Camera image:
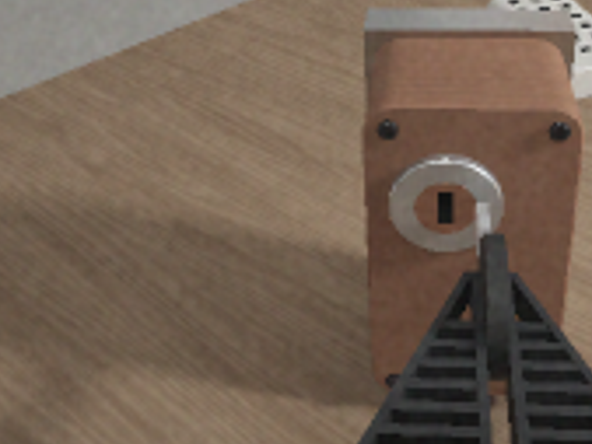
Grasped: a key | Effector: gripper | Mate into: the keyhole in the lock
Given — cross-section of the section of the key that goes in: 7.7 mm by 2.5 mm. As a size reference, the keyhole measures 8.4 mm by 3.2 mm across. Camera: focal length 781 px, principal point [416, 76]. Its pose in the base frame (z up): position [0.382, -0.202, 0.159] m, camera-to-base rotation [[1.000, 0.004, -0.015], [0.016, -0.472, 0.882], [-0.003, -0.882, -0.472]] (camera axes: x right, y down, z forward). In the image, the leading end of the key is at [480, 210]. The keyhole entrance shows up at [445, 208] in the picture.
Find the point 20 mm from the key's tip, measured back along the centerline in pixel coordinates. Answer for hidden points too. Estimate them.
[487, 260]
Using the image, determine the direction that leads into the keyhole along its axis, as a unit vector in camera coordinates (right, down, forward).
[0.03, -0.47, 0.88]
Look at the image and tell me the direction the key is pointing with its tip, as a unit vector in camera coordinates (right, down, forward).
[0.02, -0.31, 0.95]
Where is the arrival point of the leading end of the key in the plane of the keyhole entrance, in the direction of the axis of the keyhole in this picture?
[480, 207]
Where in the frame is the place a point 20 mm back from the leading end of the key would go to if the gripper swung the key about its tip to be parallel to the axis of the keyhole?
[485, 275]
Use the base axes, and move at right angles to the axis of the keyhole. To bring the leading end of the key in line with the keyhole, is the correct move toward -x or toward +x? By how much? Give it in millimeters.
7.5 mm -x
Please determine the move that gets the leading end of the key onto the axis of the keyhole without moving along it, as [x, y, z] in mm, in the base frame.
[-7.5, 0.1, -0.5]
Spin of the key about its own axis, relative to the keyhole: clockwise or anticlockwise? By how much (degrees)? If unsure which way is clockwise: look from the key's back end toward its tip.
Unclear from this view: probably between 25 degrees clockwise and 4 degrees anticlockwise. A closer look or another angle would help.
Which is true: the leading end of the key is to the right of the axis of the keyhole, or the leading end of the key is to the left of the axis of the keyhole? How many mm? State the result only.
7.5 mm right
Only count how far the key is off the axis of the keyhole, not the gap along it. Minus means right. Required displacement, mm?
7.5 mm
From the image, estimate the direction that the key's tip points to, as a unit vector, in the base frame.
[0.01, 0.99, -0.17]
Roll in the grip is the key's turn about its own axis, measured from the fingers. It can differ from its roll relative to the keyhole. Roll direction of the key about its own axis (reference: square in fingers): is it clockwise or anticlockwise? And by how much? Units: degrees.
Unclear from this view: probably between 5 degrees clockwise and 24 degrees anticlockwise. I'd look again from closer, or from another side.
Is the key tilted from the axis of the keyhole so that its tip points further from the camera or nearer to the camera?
Further
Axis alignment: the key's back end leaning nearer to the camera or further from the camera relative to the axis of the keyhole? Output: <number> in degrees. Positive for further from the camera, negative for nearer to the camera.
-10
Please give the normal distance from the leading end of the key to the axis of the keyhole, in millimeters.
7.5
